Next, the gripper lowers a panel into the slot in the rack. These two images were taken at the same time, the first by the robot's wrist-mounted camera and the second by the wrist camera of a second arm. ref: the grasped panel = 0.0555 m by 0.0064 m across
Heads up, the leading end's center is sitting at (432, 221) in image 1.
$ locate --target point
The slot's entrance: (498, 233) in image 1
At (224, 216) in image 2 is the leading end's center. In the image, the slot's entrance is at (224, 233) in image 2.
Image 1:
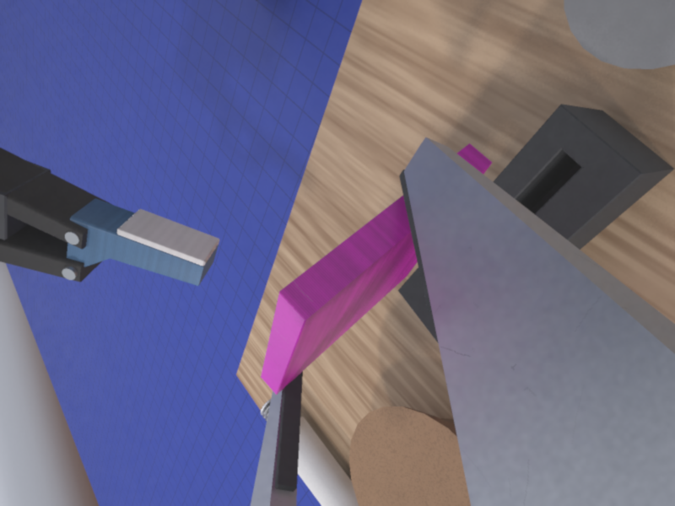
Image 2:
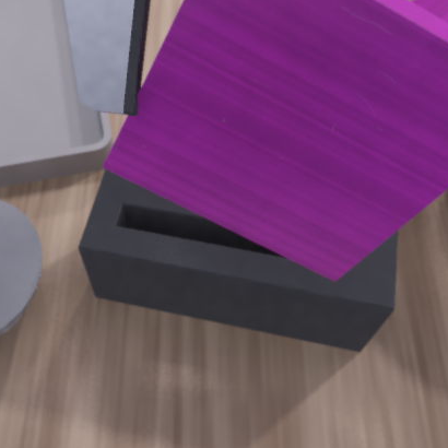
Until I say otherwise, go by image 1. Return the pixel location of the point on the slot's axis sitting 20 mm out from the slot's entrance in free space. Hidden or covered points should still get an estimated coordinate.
(461, 243)
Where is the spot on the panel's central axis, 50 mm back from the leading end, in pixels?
(291, 343)
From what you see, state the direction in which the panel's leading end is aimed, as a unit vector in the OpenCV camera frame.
[0.70, -0.55, 0.46]
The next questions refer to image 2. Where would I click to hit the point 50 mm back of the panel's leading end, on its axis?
(378, 24)
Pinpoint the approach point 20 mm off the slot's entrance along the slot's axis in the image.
(229, 190)
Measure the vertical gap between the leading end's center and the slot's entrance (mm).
22.9 mm
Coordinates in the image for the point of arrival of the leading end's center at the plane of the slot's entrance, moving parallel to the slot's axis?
(220, 264)
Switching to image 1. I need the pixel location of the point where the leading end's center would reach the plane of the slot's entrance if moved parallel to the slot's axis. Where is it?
(477, 213)
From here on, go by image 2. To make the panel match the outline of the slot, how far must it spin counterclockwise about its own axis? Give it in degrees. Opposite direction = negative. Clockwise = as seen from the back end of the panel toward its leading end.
3
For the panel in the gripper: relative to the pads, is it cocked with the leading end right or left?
Left
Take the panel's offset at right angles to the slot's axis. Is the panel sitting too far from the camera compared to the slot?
No
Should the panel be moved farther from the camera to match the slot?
Yes
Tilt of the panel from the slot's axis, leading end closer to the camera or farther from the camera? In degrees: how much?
Closer, 11°
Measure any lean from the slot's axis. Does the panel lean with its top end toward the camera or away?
away
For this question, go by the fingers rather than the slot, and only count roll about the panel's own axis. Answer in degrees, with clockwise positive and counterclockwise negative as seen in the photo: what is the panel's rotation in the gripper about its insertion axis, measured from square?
+3°
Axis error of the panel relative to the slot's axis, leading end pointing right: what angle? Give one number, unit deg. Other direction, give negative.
-24
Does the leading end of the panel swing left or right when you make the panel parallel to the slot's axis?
Right
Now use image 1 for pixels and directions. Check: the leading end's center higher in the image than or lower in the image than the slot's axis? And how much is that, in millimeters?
Higher, 7.1 mm
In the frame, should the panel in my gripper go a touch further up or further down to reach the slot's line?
down
